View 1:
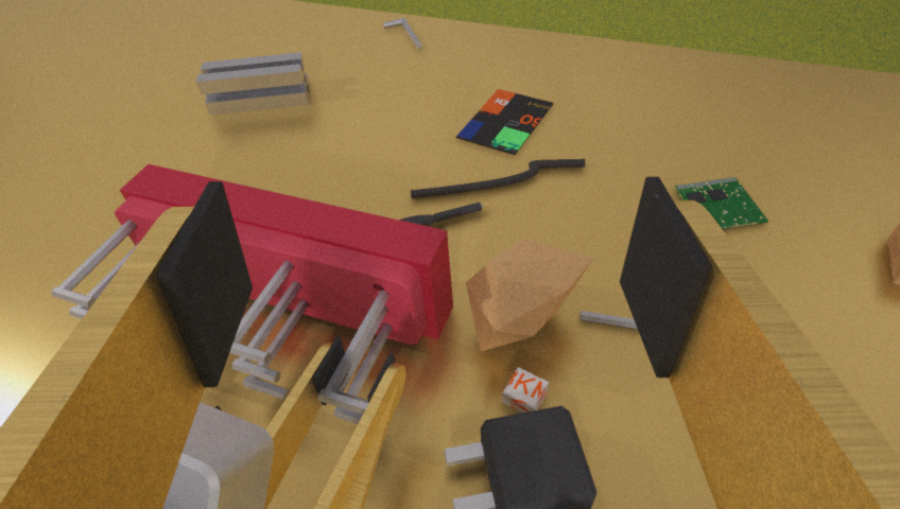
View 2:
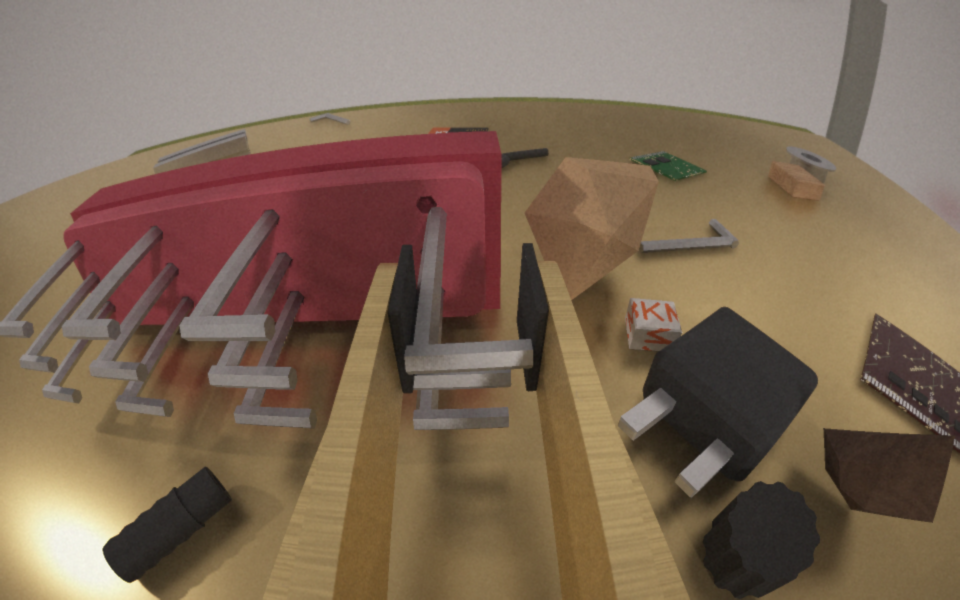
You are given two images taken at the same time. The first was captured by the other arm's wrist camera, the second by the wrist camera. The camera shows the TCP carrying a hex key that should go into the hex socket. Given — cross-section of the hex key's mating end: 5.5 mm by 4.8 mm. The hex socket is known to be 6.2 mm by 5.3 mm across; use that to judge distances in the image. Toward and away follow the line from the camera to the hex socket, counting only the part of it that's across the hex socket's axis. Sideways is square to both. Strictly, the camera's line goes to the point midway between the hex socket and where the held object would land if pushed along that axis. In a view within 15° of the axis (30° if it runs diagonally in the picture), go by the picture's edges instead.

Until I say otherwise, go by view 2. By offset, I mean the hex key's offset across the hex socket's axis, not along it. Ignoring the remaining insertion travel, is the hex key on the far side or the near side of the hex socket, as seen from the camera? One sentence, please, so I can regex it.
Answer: It is on the far side.
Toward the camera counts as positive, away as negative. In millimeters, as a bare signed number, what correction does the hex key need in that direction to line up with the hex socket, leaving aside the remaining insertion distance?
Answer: 2
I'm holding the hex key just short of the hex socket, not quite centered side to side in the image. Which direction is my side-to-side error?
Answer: Rightward.
